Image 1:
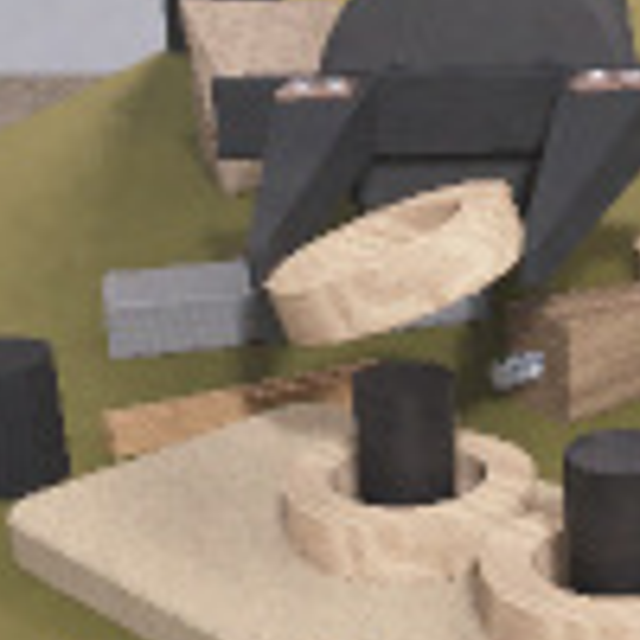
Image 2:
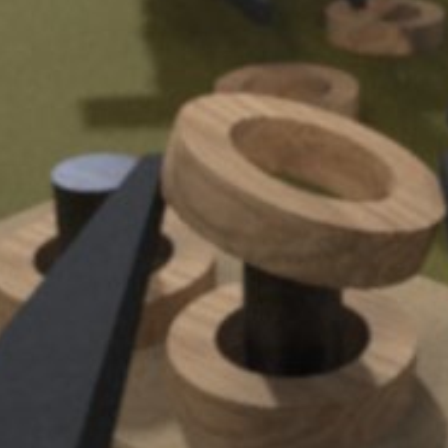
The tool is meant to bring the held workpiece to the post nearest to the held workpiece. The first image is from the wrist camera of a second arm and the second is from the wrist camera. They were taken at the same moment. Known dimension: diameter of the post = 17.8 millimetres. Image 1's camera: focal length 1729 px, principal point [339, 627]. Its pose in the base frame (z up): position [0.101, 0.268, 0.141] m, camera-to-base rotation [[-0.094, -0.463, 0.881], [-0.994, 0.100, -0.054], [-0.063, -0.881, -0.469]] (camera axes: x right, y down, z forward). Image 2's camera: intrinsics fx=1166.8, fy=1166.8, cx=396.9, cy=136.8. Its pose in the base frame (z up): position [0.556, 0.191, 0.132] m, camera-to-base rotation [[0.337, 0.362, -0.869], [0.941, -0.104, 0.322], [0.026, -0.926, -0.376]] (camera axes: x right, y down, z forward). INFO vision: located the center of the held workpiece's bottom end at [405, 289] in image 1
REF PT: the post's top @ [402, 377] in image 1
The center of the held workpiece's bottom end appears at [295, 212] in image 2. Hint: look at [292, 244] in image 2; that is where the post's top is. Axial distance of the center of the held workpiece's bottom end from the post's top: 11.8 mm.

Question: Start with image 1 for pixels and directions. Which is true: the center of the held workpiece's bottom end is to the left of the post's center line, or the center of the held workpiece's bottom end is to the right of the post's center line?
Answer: right
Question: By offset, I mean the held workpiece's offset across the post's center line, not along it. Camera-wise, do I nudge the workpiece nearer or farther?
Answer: nearer
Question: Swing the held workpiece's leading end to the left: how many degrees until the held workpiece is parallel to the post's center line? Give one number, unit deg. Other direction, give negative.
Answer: 18
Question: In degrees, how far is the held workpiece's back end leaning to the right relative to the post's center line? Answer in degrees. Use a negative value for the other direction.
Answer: -18
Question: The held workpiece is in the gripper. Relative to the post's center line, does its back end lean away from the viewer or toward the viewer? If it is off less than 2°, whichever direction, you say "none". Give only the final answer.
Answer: away
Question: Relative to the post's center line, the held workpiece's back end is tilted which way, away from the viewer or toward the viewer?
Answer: away
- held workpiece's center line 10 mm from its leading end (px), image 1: [385, 235]
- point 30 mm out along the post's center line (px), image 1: [394, 203]
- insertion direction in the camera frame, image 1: [0.06, 0.88, 0.47]
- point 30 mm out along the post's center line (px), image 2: [291, 80]
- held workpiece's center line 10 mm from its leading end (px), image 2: [314, 158]
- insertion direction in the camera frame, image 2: [-0.03, 0.93, 0.38]
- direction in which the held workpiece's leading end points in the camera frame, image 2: [-0.34, 0.88, 0.33]
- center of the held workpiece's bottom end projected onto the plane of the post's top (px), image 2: [295, 277]
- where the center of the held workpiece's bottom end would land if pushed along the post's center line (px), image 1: [409, 354]
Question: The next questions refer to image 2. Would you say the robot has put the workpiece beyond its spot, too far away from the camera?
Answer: No
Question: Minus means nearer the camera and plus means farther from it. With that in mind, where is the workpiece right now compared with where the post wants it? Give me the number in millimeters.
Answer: -12.0 mm
